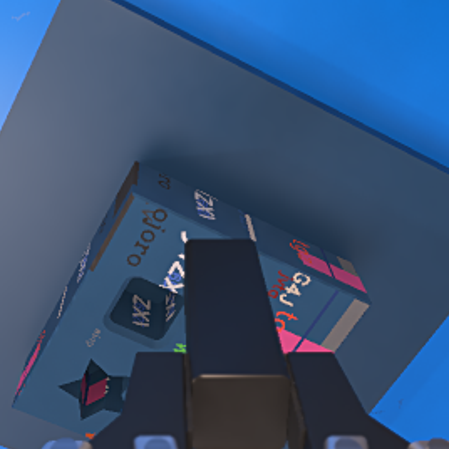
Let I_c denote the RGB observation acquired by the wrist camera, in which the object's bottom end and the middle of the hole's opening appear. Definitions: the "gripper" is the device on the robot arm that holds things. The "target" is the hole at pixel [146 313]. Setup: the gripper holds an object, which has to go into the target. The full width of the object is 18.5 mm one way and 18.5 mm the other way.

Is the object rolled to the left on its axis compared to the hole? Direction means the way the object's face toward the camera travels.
yes
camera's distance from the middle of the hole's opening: 20.8 cm
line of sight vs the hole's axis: 38°
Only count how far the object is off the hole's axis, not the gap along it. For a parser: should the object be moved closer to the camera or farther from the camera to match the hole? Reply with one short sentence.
It should be moved farther from the camera.
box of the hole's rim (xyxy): [106, 277, 188, 346]
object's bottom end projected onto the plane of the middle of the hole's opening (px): (211, 219)
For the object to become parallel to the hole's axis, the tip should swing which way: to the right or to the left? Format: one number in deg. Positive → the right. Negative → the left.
0
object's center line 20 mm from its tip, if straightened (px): (226, 318)
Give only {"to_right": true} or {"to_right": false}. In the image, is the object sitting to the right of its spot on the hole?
{"to_right": true}
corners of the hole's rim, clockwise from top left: (133, 277), (188, 302), (160, 346), (106, 323)
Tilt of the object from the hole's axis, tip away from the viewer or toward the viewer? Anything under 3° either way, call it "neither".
neither
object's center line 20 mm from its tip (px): (226, 318)
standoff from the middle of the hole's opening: 26 mm
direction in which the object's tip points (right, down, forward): [0.00, -0.33, 0.94]
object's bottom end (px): (219, 269)
